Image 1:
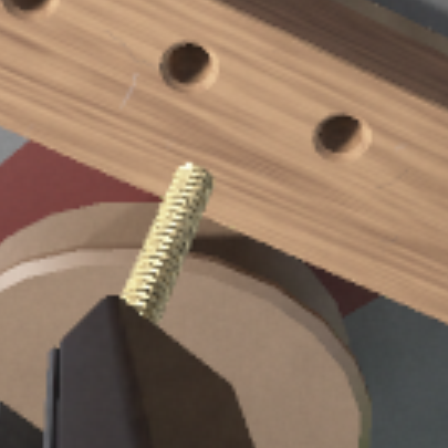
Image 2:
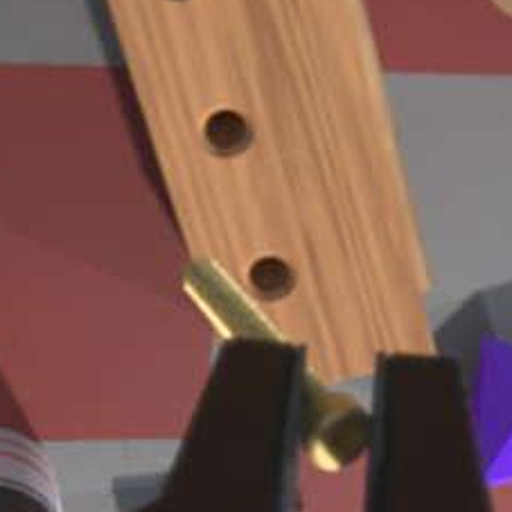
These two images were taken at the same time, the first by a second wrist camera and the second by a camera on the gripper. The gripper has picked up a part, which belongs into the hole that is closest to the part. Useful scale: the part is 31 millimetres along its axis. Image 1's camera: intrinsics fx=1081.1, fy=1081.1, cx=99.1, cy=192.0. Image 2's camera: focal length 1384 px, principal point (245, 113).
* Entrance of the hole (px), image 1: (189, 67)
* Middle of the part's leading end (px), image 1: (196, 177)
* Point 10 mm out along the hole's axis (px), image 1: (187, 103)
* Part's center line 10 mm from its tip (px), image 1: (163, 255)
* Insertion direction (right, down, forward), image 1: [0.09, -0.52, 0.85]
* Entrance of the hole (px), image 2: (225, 131)
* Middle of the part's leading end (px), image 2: (199, 273)
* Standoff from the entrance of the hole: 33.2 mm
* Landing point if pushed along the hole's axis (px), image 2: (196, 143)
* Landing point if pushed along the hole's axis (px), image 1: (200, 38)

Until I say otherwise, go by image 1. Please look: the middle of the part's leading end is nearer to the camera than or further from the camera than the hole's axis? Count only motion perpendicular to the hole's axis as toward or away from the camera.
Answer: Nearer

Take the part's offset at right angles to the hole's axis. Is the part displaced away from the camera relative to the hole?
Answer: No

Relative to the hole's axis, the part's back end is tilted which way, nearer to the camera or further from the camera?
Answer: Further

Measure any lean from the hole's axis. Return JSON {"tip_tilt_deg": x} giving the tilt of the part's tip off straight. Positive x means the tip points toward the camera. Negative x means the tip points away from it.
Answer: {"tip_tilt_deg": 17}

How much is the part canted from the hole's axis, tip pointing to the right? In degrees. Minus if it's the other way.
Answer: 15

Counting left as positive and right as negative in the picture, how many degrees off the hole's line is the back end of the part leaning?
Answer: 15°

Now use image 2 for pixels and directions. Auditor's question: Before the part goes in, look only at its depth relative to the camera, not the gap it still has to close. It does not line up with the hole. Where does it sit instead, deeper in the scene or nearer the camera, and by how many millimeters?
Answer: Deeper in the scene, 1.4 mm

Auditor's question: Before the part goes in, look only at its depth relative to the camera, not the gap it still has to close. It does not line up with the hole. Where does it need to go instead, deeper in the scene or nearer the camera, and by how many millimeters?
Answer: Nearer the camera, 1.4 mm

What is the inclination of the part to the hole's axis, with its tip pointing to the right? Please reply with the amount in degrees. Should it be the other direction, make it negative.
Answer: -23
